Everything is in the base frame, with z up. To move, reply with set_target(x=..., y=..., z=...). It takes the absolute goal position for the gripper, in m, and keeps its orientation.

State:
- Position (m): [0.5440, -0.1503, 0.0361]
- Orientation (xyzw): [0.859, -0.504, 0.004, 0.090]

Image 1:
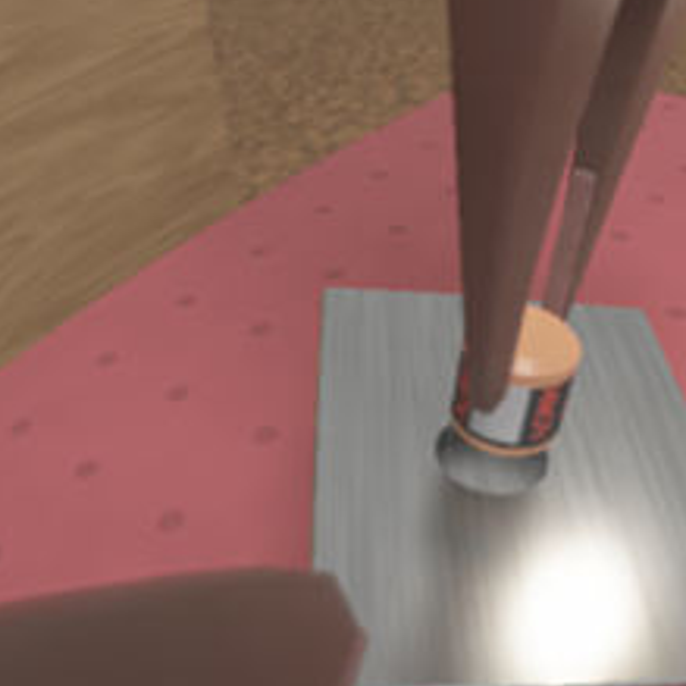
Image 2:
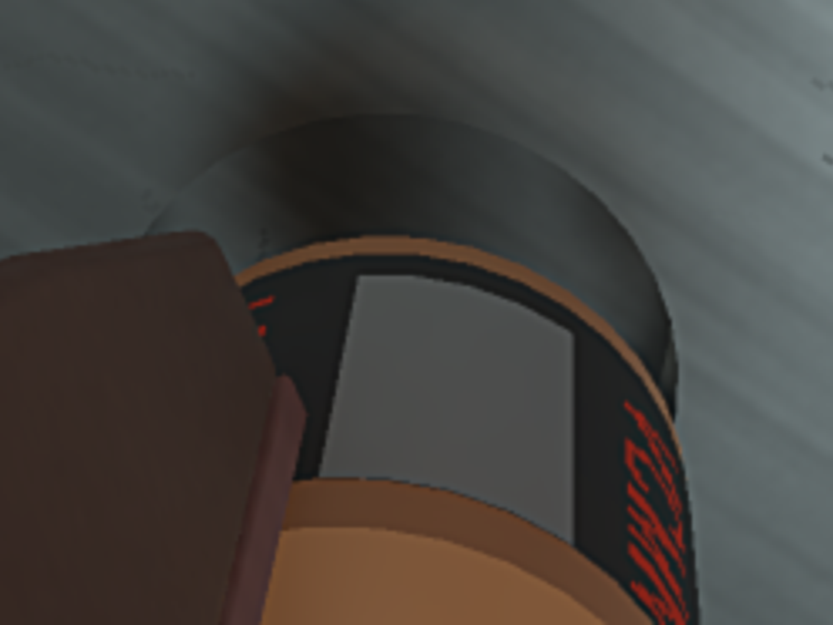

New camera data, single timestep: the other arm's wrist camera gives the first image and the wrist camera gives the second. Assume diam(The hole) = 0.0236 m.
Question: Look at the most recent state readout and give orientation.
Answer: [0.859, -0.504, 0.004, 0.090]
